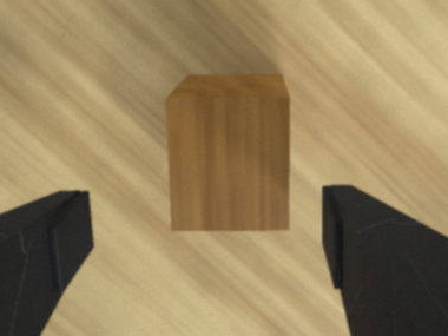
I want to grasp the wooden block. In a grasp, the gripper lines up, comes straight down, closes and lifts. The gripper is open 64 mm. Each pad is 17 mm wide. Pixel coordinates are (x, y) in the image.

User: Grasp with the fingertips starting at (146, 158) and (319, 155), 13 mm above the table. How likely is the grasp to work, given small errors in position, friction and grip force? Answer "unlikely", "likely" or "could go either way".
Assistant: likely
